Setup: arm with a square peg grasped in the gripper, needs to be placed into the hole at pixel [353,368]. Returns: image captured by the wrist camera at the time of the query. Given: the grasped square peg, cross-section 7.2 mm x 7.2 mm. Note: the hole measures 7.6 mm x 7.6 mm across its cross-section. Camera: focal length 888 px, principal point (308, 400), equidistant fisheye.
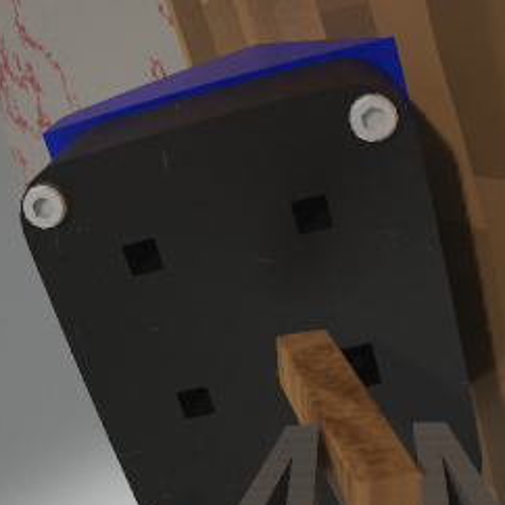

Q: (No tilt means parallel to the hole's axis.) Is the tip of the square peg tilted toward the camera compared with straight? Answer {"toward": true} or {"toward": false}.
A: {"toward": false}
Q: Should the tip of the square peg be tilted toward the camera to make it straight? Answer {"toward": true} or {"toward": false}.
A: {"toward": true}
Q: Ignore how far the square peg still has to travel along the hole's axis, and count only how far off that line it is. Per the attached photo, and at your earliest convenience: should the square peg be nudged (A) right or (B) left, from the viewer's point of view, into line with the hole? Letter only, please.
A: A
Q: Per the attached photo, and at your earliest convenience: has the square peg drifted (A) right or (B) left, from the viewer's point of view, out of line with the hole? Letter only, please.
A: B
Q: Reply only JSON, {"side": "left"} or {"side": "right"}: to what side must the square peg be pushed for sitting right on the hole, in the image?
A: {"side": "right"}
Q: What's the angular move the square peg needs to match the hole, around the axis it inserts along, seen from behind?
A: 12 degrees counterclockwise
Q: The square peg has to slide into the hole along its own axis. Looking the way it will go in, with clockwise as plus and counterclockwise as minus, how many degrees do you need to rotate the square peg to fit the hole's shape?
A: -12°
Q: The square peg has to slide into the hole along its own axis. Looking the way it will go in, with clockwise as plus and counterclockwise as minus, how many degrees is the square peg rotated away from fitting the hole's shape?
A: +12°
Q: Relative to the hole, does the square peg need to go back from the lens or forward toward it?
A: Back from the lens, 11.1 mm.
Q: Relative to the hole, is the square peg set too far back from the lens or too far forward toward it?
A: Too far forward toward the lens, 11.1 mm.
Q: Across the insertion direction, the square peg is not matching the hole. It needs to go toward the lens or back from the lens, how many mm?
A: Back from the lens, 11.1 mm.
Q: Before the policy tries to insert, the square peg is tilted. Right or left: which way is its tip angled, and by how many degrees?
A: Left, 15 degrees
